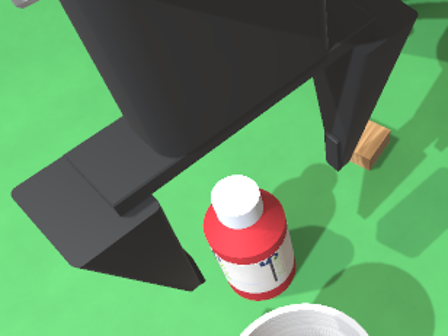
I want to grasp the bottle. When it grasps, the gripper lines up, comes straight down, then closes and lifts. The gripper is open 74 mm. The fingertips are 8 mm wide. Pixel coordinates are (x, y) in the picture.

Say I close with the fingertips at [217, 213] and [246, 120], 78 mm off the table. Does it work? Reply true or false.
false
